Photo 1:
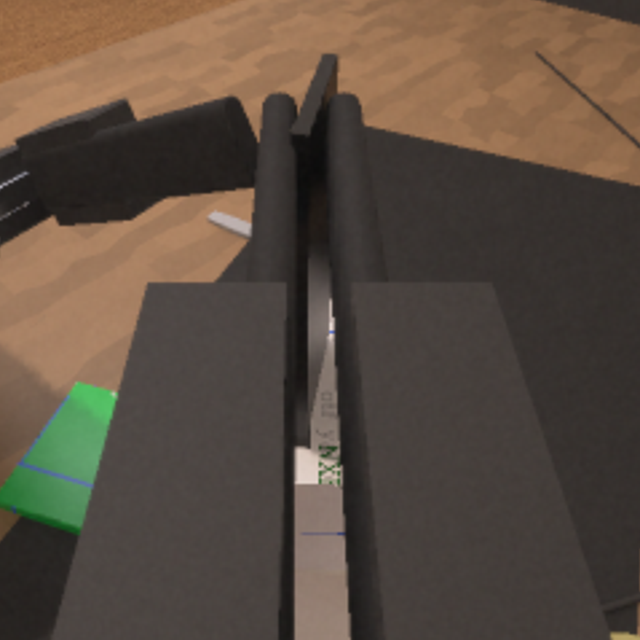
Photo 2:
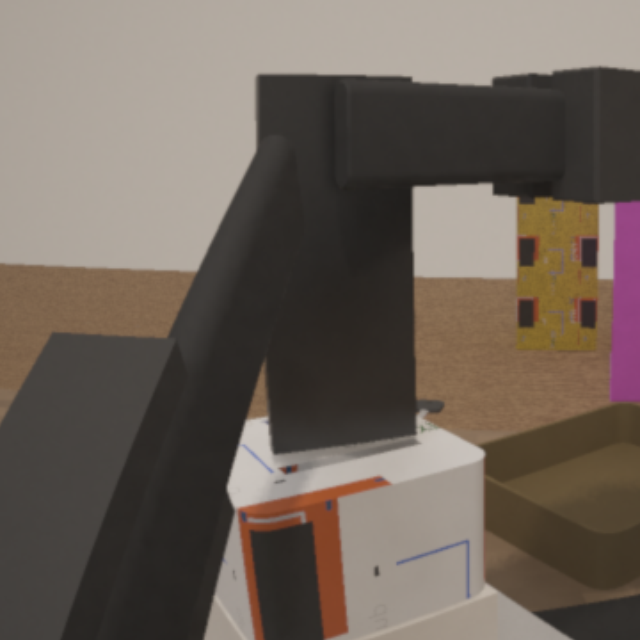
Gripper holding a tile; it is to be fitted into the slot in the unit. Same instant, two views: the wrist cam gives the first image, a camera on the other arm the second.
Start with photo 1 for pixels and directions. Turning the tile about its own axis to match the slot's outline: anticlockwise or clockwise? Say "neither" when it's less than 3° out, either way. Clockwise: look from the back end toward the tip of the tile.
anticlockwise
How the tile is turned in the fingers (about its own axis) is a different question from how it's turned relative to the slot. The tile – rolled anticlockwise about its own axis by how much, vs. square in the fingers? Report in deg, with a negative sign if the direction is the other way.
-11
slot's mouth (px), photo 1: (302, 388)
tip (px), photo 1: (312, 380)
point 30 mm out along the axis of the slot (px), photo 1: (302, 303)
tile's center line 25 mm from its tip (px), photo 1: (313, 309)
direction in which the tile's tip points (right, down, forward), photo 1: [0.00, 0.84, 0.54]
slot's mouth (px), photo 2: (352, 456)
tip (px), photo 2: (344, 443)
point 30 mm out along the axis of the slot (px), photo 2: (346, 330)
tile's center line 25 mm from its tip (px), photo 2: (340, 339)
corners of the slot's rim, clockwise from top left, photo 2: (277, 468), (413, 438), (423, 443), (284, 474)
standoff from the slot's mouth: 2.5 mm
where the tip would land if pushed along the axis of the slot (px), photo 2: (345, 452)
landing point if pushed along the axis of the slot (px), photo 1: (312, 386)
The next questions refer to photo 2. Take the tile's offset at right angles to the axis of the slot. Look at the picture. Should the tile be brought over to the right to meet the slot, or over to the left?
right
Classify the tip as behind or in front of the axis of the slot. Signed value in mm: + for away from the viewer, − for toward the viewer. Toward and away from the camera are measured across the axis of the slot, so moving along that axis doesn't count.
2.1
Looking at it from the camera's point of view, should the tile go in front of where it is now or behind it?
front
